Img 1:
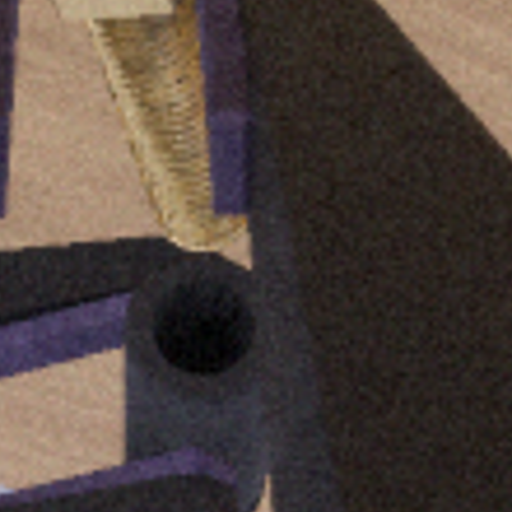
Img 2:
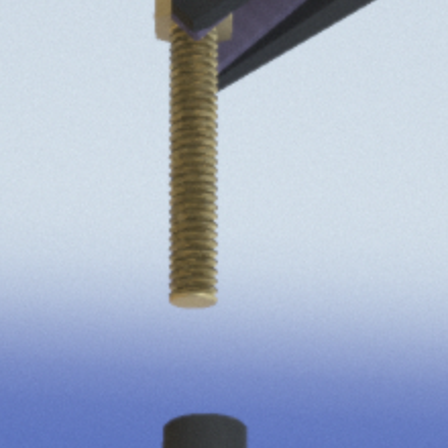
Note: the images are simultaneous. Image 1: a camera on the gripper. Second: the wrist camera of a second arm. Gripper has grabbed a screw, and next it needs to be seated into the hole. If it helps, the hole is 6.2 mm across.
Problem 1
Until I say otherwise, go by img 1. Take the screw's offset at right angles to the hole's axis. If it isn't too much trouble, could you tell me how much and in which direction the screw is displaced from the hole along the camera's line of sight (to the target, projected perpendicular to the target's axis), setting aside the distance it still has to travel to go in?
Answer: 1 mm away from the camera
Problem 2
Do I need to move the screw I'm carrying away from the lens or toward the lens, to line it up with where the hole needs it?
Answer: I need to move it toward the lens.
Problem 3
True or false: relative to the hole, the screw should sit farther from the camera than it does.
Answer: False
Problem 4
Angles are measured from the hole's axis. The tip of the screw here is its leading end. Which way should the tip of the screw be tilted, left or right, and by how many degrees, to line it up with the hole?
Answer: Left, 8 degrees
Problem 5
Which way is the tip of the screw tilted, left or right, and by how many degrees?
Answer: Right, 8 degrees
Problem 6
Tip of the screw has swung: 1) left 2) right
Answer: 2
